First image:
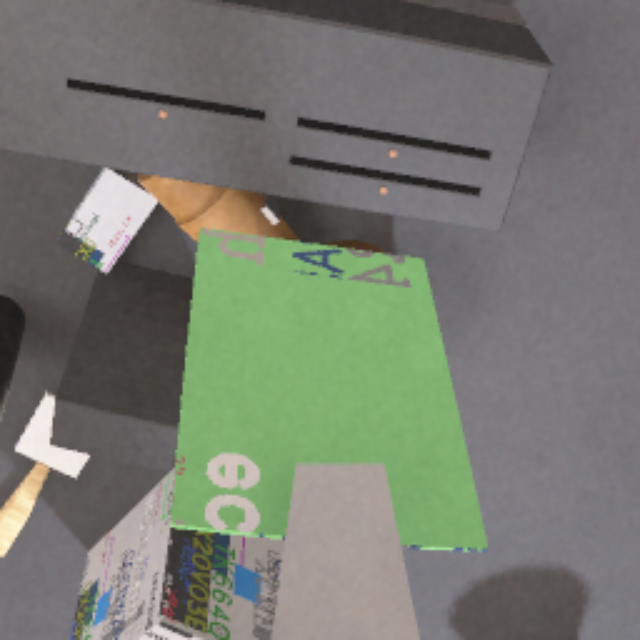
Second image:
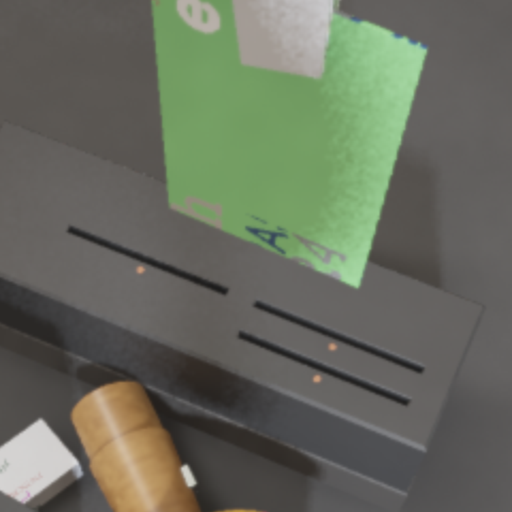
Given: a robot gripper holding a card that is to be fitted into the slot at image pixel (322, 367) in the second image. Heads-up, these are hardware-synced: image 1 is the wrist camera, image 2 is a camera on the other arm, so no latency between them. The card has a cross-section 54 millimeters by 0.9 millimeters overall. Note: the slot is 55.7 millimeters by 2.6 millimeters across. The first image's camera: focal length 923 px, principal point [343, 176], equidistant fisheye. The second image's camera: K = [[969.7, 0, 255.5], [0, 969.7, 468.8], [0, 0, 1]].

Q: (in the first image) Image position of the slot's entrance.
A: [386, 176]

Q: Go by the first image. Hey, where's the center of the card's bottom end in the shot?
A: [313, 244]

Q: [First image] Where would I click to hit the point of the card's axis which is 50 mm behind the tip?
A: [323, 393]

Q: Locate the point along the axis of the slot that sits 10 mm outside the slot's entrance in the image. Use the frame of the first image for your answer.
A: [389, 193]

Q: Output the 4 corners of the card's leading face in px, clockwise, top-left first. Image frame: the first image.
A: [206, 227], [417, 257], [417, 260], [205, 230]

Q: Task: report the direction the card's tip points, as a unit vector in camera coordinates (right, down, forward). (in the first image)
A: [-0.07, -0.51, 0.86]

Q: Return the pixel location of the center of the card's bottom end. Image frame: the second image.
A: [263, 246]

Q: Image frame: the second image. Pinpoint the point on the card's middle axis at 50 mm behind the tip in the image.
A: [274, 122]

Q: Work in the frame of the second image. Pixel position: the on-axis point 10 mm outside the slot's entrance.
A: [325, 351]

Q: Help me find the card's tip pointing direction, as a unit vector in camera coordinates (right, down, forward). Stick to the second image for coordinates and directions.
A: [-0.04, 0.30, 0.95]

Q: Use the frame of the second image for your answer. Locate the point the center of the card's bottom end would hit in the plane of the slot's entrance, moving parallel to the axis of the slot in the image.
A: [258, 335]

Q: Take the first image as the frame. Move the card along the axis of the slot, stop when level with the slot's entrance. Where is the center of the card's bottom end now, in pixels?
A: [312, 158]

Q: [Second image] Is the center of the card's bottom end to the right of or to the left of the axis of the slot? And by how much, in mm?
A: left, 20.5 mm

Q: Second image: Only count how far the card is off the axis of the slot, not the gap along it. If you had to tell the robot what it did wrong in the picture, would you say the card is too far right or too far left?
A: I'd say it's too far left.

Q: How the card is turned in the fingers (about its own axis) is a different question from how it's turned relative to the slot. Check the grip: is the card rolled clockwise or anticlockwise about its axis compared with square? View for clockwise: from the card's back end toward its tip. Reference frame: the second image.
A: clockwise

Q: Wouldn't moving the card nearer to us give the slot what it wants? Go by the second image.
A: Yes

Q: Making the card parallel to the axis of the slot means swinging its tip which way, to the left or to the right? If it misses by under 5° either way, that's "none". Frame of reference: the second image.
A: none

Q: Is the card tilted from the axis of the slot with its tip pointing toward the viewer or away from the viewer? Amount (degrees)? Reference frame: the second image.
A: away, 4°

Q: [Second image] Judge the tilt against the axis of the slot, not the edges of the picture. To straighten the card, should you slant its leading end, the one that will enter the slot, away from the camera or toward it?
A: toward
